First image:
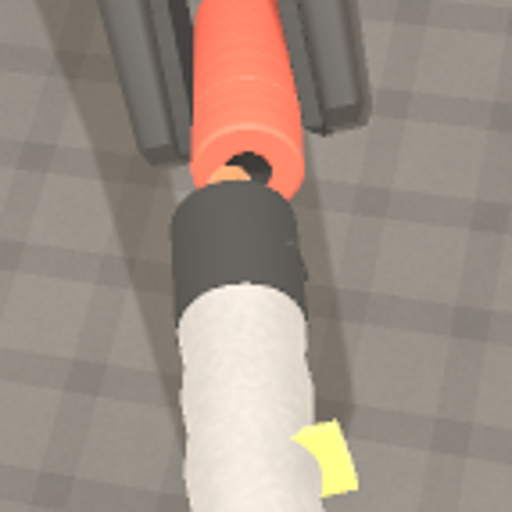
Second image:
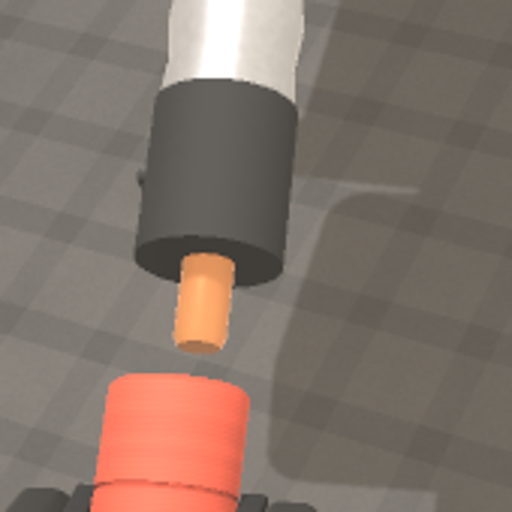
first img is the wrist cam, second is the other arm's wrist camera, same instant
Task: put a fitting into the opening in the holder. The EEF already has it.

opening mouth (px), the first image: (247, 171)
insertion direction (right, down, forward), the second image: [-0.06, 0.91, -0.40]
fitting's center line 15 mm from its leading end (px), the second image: (222, 149)

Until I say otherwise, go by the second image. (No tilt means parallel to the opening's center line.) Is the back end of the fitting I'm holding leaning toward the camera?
No.

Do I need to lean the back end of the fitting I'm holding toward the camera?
Yes.
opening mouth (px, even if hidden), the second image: (180, 388)
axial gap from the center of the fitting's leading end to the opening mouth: 3 mm
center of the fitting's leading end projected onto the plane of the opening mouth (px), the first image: (229, 161)
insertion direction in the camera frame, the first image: [0.04, -0.53, 0.85]
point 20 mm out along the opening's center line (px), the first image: (250, 323)
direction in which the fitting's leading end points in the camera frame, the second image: [-0.04, 0.88, -0.47]
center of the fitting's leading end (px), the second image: (198, 347)

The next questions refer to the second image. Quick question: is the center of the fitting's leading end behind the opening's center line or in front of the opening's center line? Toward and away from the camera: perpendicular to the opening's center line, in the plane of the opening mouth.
in front

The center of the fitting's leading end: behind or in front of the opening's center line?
in front
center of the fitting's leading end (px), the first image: (229, 178)
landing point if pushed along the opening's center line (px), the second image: (194, 384)
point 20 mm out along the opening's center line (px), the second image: (216, 118)

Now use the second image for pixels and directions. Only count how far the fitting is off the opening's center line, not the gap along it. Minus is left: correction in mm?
-1 mm

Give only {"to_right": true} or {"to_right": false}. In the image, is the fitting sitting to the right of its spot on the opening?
{"to_right": true}
